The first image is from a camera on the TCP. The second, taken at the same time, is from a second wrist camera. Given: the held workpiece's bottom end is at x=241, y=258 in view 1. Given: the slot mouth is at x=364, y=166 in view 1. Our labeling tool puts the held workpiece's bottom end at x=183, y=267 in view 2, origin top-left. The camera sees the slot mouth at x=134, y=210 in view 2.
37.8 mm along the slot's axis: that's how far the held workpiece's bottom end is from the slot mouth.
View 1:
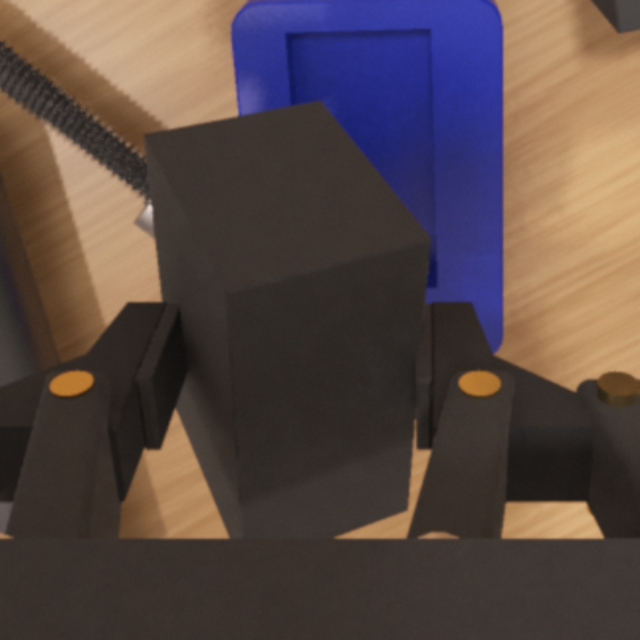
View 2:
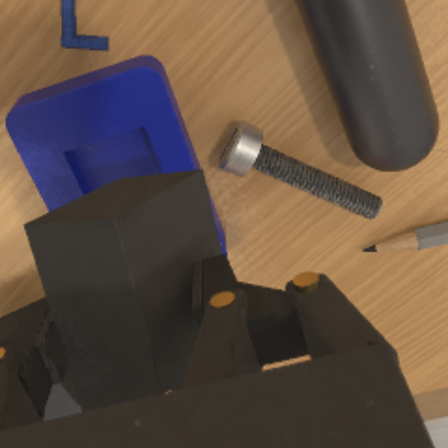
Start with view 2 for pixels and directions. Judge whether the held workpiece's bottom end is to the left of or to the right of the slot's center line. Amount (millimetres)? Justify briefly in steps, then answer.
Leading end at x=183, y=267, slot at x=134, y=210
Gap along the axis ≈ 37.8 mm
Pushed straight in, it lands at x=184, y=194
Its miss has a component of 48.0 px to the right
Scale that way ≈ 3.41 px/mm
Offset = 48.0 / 3.41 = 14.1 mm
=> right, 14.1 mm

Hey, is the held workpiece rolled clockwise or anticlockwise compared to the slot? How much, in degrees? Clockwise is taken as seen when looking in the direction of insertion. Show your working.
Across its leading end, its midline runs from x=160, y=173 to x=205, y=354
Matched to the slot, that would run from x=157, y=173 to x=207, y=354
So it's rolled about 2° clockwise
=> clockwise, 2°

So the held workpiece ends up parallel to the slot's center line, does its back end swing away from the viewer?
yes

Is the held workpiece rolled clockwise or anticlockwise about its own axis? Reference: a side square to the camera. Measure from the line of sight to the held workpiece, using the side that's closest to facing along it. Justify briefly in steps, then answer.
Across its leading end, its midline runs from x=160, y=173 to x=205, y=354
Square to the camera, that would run from x=123, y=190 to x=244, y=345
So it's rolled about 30° clockwise
=> clockwise

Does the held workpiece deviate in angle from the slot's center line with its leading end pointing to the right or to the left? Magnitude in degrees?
right, 31°

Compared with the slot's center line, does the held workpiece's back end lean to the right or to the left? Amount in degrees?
left, 31°

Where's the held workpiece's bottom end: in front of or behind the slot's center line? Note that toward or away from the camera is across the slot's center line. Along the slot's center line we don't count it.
in front

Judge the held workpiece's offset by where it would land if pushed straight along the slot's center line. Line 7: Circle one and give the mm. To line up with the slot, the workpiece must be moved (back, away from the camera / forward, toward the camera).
Back, away from the camera, 6.8 mm
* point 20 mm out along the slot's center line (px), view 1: x=358, y=207
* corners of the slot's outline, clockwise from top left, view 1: x=284, y=32, x=430, y=28, x=437, y=288, x=304, y=291
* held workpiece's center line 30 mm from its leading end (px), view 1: x=321, y=400
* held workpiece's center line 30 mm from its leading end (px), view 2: x=108, y=326
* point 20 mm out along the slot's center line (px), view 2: x=129, y=246
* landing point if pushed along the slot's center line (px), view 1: x=276, y=171

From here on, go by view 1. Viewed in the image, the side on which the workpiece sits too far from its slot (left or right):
Left

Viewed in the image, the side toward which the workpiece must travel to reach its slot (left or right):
Right
